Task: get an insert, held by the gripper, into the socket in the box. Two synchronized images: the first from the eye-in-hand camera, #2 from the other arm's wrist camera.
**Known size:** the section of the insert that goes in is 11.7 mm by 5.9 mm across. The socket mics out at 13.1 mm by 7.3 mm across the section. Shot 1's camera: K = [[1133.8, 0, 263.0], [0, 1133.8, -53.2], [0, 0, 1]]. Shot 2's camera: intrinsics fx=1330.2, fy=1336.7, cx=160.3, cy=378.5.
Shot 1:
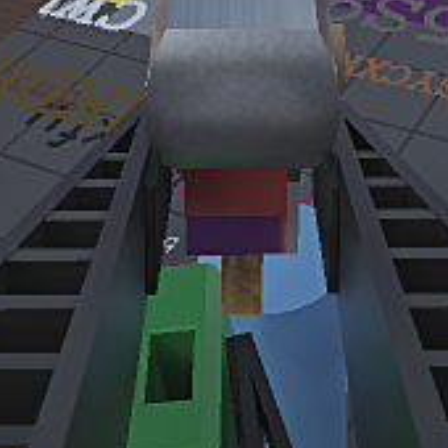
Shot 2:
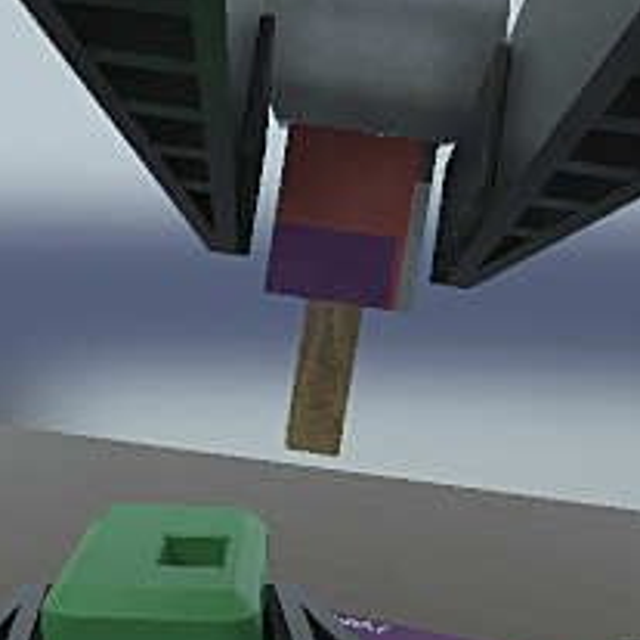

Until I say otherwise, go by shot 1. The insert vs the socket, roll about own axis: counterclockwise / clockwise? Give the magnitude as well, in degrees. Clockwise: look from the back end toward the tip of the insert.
0°

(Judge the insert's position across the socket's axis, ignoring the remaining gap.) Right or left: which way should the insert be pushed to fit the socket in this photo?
It should be pushed to the left.

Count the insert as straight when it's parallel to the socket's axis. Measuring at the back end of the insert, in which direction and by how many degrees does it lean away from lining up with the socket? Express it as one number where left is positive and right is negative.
-8°

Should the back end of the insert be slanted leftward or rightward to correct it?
It should be slanted leftward.
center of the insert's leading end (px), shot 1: (242, 285)
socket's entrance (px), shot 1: (169, 363)
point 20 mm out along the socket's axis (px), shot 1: (146, 273)
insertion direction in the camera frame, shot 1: [0.12, 0.85, 0.51]
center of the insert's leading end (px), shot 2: (311, 443)
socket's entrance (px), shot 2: (193, 549)
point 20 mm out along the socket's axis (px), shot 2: (194, 371)
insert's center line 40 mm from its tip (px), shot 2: (368, 81)
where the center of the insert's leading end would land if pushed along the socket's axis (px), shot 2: (309, 544)
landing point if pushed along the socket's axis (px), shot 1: (252, 337)

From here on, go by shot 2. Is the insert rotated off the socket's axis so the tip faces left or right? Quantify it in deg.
left, 8°

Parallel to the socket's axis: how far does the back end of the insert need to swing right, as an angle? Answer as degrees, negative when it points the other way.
-8

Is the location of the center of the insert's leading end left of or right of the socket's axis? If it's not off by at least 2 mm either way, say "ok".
right

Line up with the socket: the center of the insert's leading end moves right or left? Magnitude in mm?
left, 13.0 mm
